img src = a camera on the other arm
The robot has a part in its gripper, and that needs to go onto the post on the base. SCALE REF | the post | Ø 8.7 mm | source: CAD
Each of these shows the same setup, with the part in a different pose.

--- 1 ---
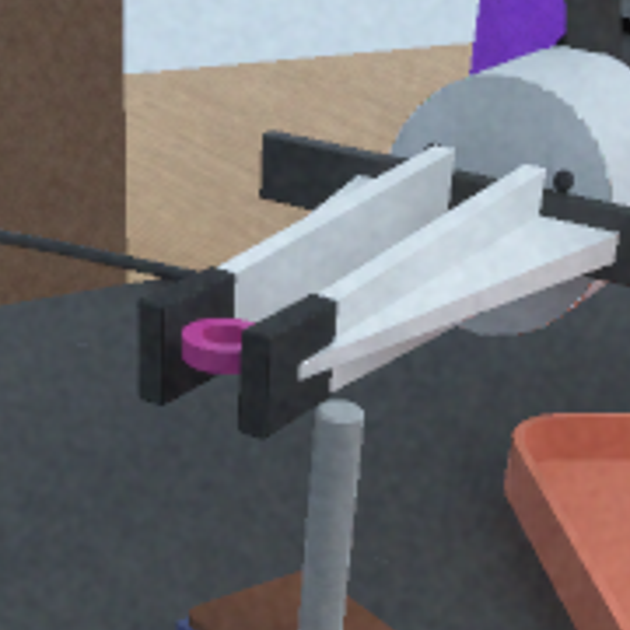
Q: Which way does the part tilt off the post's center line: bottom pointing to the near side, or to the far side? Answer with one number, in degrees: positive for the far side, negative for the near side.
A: 0

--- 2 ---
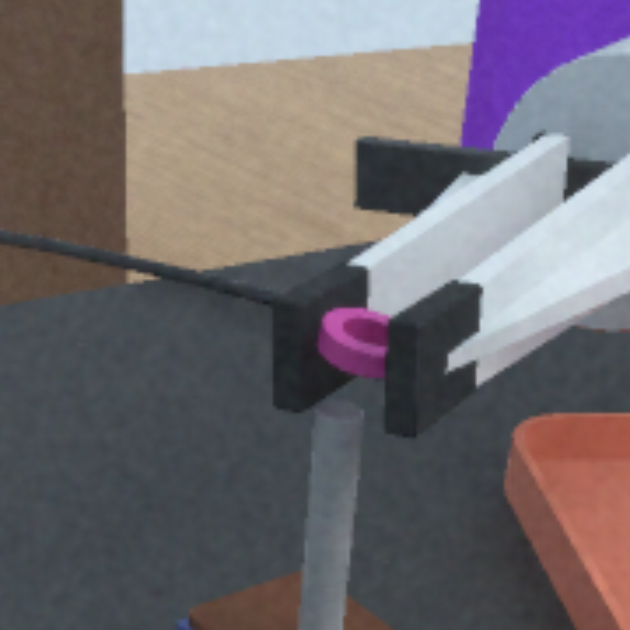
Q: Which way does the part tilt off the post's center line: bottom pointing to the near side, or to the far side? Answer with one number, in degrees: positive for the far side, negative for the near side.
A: 5

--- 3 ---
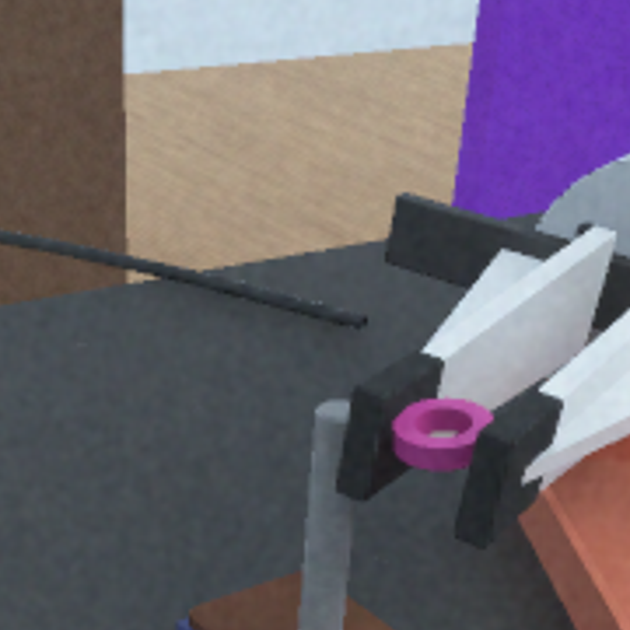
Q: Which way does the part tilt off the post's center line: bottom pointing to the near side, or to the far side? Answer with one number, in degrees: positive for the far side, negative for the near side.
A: 5

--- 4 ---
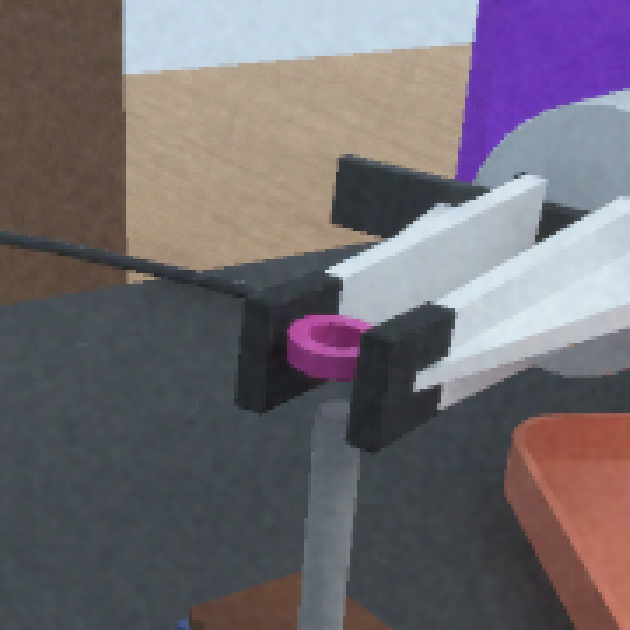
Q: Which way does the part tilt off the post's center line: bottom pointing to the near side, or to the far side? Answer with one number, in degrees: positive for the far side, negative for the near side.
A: 3

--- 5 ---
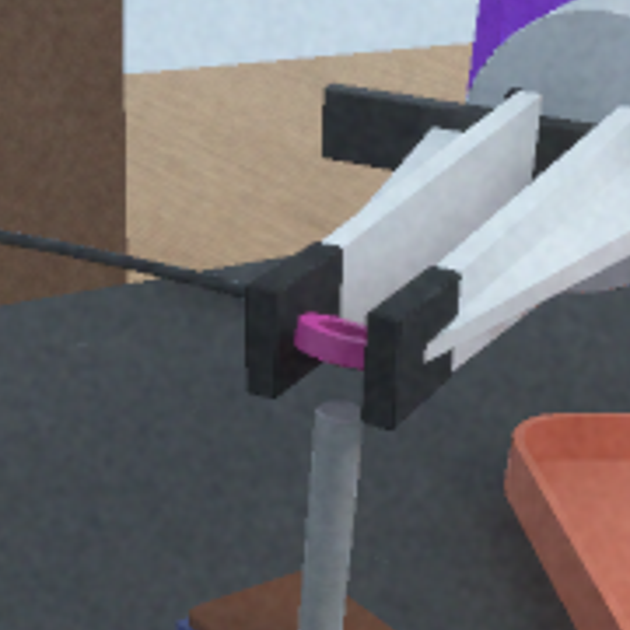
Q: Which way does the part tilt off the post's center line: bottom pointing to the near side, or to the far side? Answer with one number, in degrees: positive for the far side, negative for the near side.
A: -9

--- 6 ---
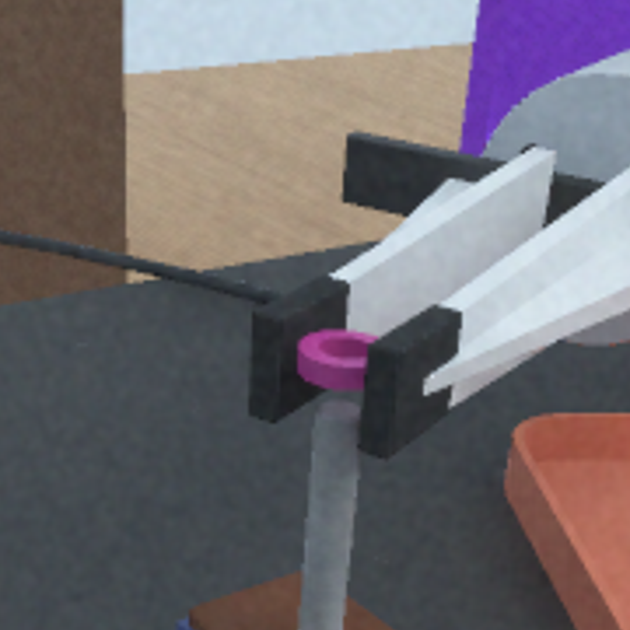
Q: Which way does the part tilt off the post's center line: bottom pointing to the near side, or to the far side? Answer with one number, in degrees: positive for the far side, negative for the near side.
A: 0

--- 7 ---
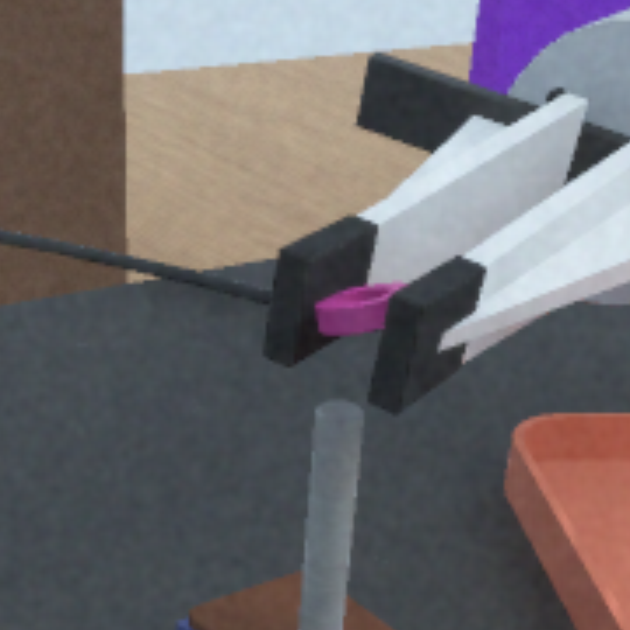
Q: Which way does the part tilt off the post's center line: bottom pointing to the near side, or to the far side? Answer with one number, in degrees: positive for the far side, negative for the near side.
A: -9

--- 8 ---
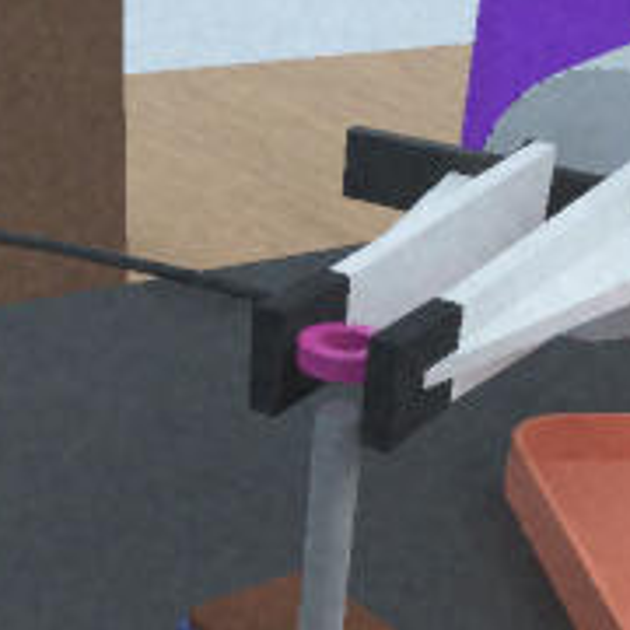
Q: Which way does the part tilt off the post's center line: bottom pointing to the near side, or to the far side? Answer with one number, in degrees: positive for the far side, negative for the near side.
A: 0
